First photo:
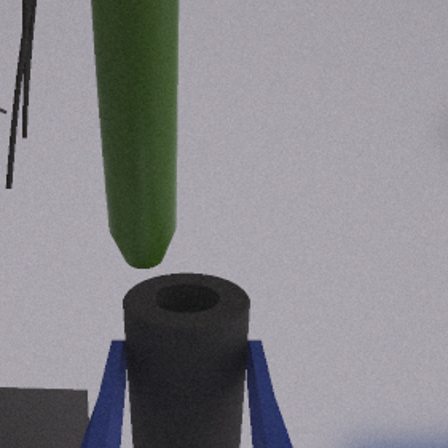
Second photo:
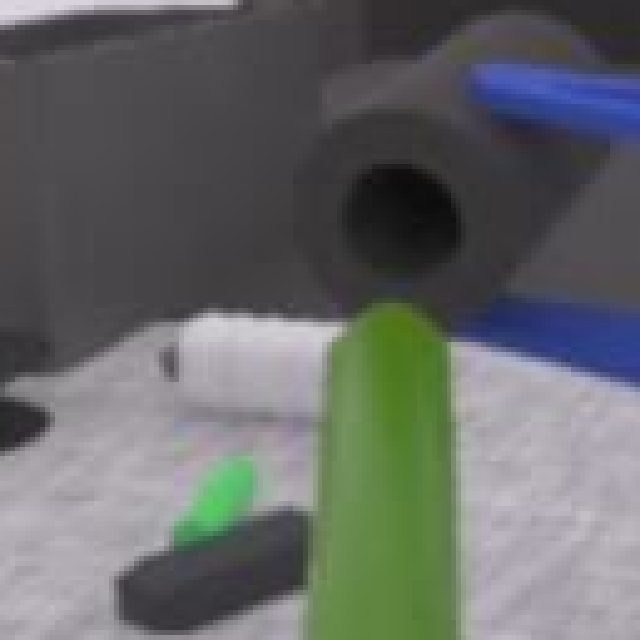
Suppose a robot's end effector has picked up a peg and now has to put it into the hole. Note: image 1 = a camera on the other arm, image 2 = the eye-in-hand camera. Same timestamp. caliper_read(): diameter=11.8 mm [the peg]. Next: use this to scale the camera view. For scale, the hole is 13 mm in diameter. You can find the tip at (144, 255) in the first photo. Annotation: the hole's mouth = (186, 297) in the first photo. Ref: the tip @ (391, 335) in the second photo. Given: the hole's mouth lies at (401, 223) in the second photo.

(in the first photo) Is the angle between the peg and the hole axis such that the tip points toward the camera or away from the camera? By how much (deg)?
Away, 19°
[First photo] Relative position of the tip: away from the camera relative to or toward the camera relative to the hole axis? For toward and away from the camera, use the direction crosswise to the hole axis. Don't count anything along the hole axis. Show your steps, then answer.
The first photo: tip at (144, 255), hole at (186, 297)
The second photo: tip at (391, 335), hole at (401, 223)
Let g be the gap along the axis, d the offset away from the first photo's camera, and s the offset to the right in the first photo
s ≈ -7.8 mm
In the first photo it looks 7.6 mm out along the axis: 0.9 g + 0.44 d + 0.02 s = 7.6
In the second photo it looks 7.3 mm across the axis (right is positive): -0.79 d - 0.62 s = 7.3
Solving: g = 10.1 mm, d = -3.1 mm
Answer: Toward
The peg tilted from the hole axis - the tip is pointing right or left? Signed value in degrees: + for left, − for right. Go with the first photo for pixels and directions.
0
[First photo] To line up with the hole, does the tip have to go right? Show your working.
Tip at (144, 255), hole at (186, 297)
Gap along the axis ≈ 10.1 mm
Pushed straight in, it lands at (145, 305)
Its miss has a component of 40.7 px left
Scale that way ≈ 5.21 px/mm
Offset = 40.7 / 5.21 = 7.8 mm
Answer: Yes
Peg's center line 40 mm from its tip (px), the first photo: (136, 42)
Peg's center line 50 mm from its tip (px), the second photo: (384, 620)
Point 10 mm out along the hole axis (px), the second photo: (366, 256)
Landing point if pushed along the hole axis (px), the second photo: (424, 298)
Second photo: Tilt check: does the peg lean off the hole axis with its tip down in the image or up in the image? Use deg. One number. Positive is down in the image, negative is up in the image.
-1
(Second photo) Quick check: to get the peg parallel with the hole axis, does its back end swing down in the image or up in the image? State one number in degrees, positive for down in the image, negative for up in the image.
-1
